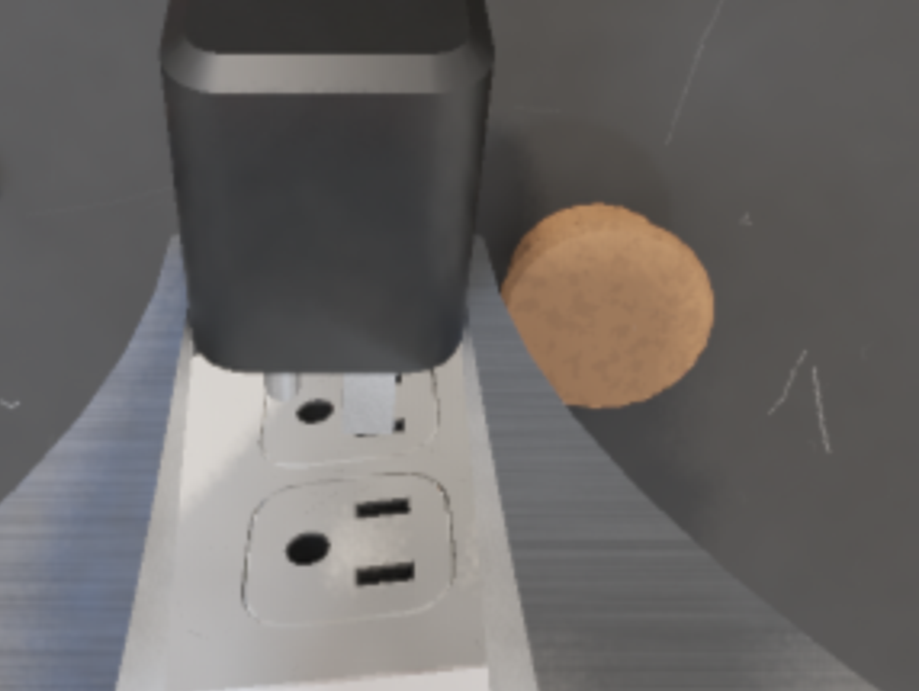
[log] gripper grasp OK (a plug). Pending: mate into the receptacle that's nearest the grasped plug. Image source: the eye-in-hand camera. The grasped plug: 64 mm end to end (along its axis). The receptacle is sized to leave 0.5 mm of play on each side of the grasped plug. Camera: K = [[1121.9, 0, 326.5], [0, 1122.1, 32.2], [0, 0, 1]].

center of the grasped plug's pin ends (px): [327, 388]
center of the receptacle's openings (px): [348, 543]
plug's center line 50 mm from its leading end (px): [327, 97]
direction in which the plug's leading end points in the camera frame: [0.00, 0.80, 0.60]
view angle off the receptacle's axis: 48.2°
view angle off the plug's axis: 35.5°
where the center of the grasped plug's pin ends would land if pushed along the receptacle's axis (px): [360, 563]
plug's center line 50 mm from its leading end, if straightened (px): [259, 30]
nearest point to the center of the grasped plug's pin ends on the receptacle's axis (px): [315, 371]
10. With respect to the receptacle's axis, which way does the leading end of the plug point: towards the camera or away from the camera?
away
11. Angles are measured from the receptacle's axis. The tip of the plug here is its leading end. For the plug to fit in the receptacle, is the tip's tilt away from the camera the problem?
Yes
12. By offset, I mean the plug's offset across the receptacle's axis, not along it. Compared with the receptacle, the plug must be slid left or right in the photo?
Left
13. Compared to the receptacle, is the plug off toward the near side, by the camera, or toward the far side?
Toward the near side, 4.2 mm.
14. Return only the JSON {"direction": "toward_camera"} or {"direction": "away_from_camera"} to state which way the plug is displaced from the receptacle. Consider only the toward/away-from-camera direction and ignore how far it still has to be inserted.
{"direction": "toward_camera"}
